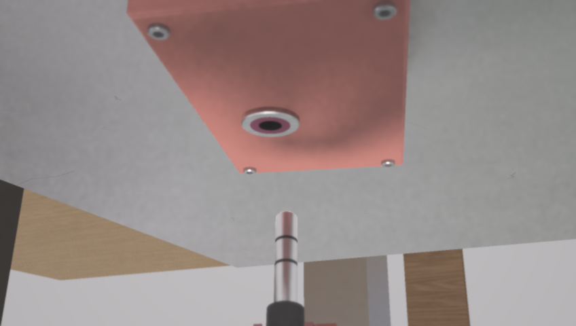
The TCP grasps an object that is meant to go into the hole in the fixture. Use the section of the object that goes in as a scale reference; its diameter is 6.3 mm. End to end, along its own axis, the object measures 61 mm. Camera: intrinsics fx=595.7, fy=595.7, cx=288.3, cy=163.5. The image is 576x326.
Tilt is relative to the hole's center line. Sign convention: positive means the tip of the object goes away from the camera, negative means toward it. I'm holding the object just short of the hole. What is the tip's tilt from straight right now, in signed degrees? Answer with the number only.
19
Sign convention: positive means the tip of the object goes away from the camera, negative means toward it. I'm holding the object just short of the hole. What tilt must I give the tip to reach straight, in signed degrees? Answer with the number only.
-19
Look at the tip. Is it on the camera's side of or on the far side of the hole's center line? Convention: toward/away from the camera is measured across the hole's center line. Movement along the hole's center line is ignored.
Far side
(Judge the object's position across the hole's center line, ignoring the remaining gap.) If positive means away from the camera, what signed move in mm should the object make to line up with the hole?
-5.3 mm
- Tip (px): (286, 215)
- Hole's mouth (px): (270, 125)
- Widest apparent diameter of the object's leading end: 15 px
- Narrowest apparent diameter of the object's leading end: 9 px
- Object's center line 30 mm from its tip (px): (285, 309)
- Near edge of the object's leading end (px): (286, 210)
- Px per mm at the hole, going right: 3.3
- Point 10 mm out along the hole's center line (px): (269, 156)
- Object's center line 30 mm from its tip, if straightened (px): (286, 320)
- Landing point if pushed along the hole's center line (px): (286, 132)
